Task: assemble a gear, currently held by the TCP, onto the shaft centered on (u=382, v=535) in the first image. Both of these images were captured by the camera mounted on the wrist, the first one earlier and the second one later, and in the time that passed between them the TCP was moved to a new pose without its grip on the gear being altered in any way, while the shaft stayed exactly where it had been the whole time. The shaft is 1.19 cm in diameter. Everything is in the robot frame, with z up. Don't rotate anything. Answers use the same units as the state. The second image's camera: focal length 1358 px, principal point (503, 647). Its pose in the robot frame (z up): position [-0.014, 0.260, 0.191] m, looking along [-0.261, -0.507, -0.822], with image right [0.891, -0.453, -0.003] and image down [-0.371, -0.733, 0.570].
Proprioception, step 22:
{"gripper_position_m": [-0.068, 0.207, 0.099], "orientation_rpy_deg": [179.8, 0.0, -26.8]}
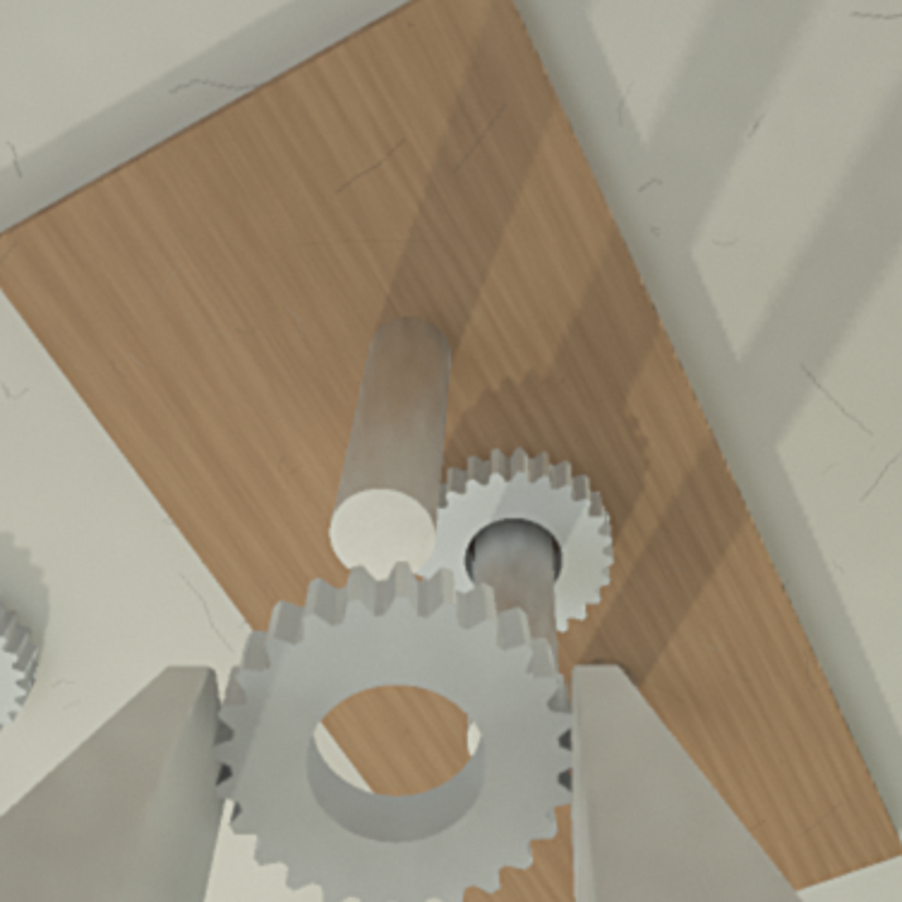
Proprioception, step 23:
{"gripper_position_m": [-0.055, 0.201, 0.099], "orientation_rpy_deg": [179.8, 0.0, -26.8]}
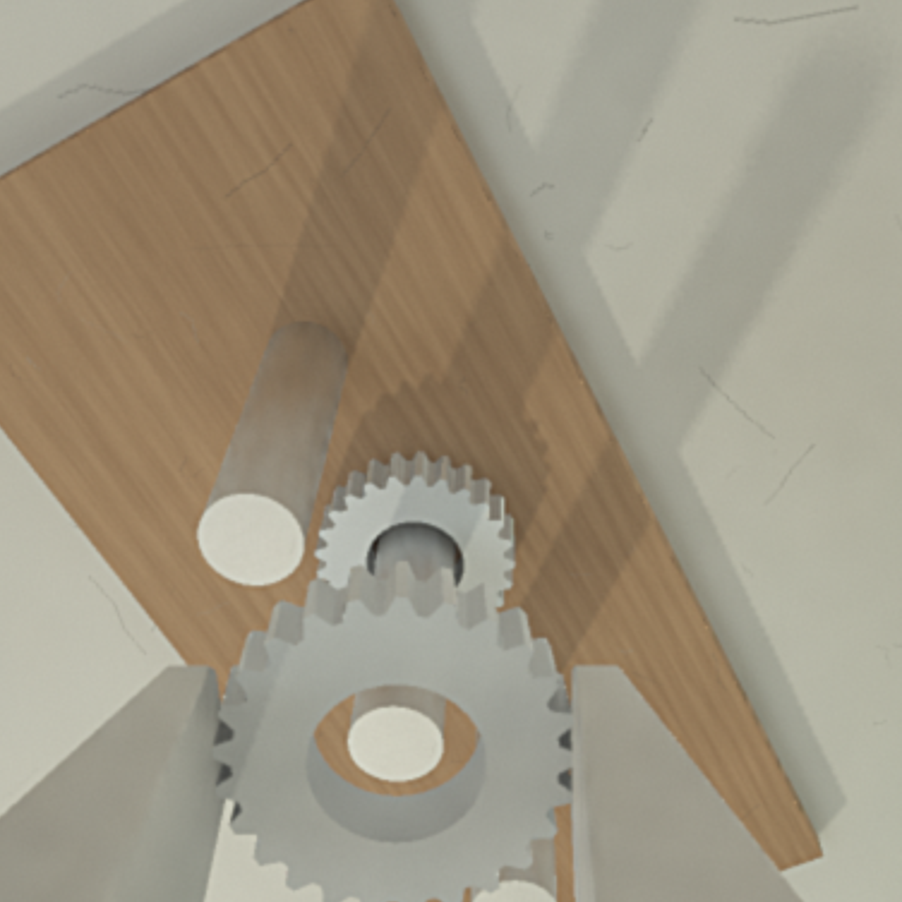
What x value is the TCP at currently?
-0.055 m
